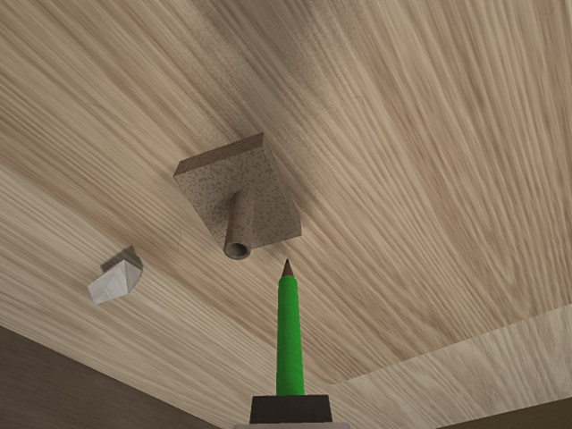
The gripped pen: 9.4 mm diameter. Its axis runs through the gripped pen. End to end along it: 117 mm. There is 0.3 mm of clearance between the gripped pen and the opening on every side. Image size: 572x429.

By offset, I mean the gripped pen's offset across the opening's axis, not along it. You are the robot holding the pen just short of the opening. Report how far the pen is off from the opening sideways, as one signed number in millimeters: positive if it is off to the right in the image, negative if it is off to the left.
+27.4 mm
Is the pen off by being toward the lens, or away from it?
Away from the lens, 3.7 mm.
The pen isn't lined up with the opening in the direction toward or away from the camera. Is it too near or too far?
Too far
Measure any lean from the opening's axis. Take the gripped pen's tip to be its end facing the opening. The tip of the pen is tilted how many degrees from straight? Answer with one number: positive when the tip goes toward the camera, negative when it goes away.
-12.9°
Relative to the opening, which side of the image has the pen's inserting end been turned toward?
Right
